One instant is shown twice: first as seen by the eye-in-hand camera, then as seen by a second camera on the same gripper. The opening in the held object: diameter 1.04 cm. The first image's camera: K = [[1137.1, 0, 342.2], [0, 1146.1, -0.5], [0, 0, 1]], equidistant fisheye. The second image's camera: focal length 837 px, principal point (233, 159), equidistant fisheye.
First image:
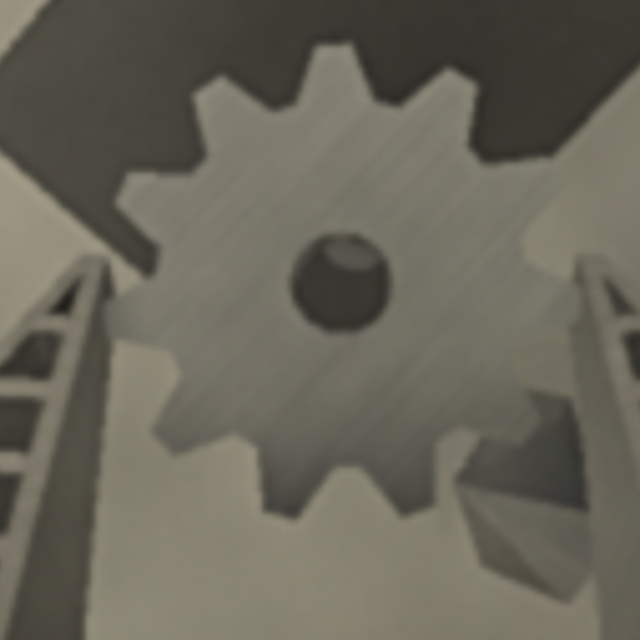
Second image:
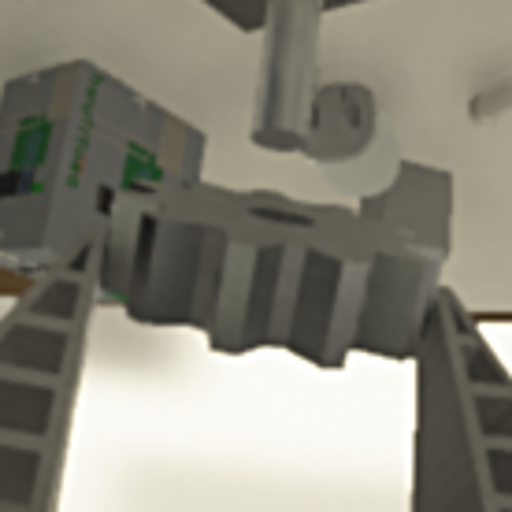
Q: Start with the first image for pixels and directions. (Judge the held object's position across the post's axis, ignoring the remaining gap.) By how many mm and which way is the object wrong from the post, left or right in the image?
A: 1.6 mm left
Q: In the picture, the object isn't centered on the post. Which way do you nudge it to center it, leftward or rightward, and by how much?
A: Rightward, 1.6 mm
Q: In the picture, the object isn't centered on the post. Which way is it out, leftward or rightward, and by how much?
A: Leftward, 1.6 mm
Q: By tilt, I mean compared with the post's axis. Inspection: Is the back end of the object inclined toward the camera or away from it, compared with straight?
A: The back end is inclined 28° toward the camera.
